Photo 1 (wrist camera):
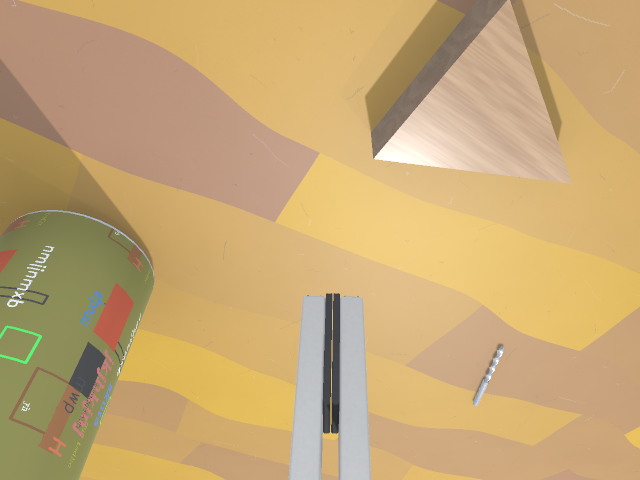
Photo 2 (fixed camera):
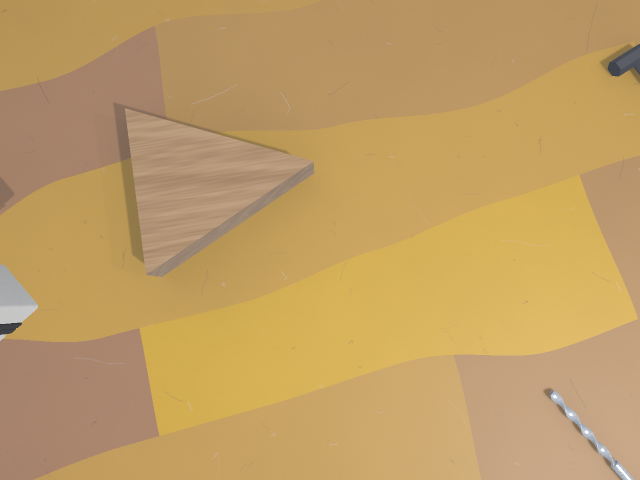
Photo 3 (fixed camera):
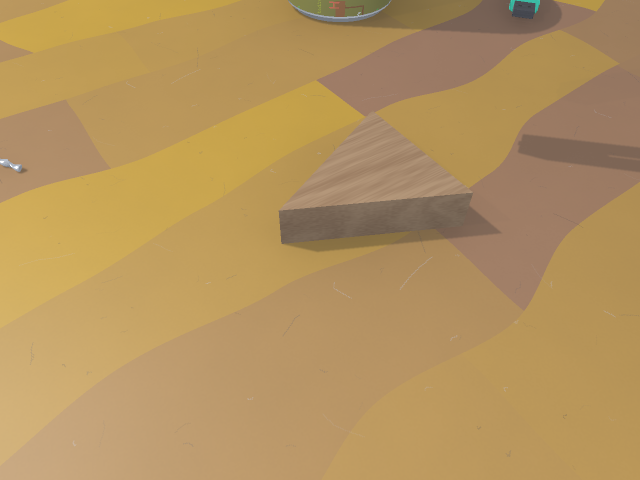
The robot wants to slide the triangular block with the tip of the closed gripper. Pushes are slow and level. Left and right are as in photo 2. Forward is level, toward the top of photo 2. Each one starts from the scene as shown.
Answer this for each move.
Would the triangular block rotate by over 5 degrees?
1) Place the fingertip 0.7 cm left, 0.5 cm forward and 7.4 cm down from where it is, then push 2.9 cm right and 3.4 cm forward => Yes
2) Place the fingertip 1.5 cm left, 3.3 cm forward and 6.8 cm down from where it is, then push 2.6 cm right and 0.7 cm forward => No
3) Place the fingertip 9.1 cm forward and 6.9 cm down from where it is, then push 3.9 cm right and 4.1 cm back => Yes
